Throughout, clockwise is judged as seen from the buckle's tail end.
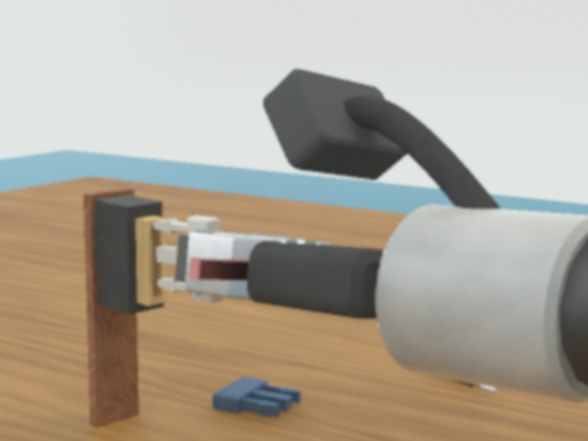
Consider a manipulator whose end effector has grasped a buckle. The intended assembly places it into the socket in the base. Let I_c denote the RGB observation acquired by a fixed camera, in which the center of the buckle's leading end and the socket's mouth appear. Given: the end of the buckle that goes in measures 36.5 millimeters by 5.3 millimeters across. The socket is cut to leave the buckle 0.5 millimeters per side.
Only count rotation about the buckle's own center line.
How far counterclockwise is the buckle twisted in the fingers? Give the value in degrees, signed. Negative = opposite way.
11
